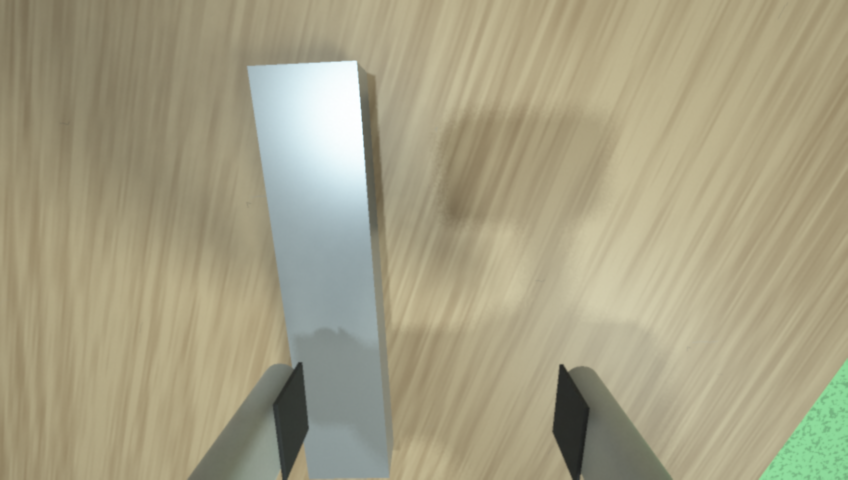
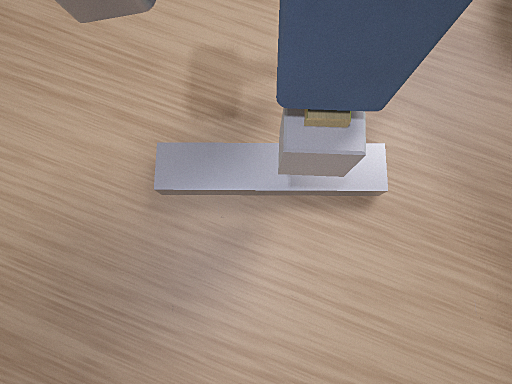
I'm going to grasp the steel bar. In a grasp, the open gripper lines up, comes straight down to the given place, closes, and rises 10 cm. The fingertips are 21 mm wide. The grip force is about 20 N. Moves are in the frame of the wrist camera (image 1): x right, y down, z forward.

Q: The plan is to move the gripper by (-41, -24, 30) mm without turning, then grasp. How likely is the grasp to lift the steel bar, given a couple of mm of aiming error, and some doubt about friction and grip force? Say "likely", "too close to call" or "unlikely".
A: likely

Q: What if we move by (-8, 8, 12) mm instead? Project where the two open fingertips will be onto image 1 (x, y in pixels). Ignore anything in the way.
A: (293, 403) and (514, 406)

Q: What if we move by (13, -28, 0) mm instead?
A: (355, 293) and (605, 294)

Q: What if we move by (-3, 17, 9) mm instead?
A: (304, 441) and (532, 444)
